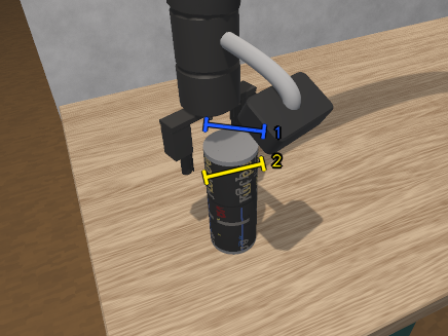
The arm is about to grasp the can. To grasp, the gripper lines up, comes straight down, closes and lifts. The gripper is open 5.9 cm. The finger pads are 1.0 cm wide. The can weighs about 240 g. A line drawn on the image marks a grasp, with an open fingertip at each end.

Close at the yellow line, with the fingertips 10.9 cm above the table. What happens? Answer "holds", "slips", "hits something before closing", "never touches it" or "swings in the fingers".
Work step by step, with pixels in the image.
Open fingertips: (205, 177) and (262, 163)
Way in: clear.
The fingers overlap it by 2.5 cm from their tips.
Width at the pads: 5.1 cm
Once gripped, the pads press on it about 10° from head-on.
Weight: about 240 g
Center of mass: (232, 194), 0.9 cm horizontally from the middle of where it's gripped
The pads can hold that.
Answer: holds
